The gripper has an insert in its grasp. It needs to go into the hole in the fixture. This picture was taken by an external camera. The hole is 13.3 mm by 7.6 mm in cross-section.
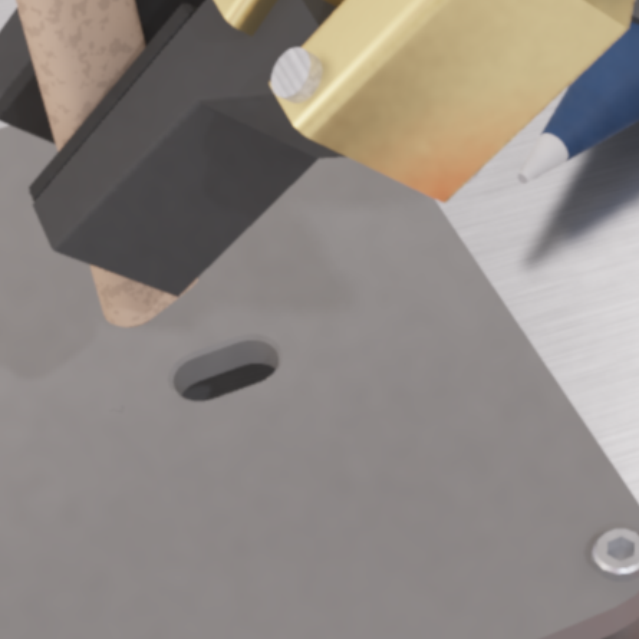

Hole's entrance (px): (225, 367)
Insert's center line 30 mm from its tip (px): (92, 63)
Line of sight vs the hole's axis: 44.0°
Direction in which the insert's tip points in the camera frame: [0.09, 0.77, 0.63]
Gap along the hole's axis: 28 mm
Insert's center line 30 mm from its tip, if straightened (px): (101, 80)
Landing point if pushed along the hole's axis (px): (193, 467)
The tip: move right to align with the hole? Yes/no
Yes
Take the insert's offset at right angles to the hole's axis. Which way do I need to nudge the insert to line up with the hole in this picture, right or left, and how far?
Right, 6 mm
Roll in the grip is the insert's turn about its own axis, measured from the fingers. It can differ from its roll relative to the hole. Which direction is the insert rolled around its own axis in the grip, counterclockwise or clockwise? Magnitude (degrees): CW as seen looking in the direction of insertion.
Counterclockwise, 27.2°
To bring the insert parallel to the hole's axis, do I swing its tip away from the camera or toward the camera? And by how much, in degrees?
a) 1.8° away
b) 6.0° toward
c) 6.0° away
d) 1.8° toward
c
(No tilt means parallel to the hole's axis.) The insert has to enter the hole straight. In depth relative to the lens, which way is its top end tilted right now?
Away from the lens
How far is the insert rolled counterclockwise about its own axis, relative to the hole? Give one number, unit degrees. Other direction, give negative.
27.3
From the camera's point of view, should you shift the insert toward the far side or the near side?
The far side
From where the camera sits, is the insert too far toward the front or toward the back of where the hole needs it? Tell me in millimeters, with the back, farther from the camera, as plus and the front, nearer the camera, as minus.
-15 mm
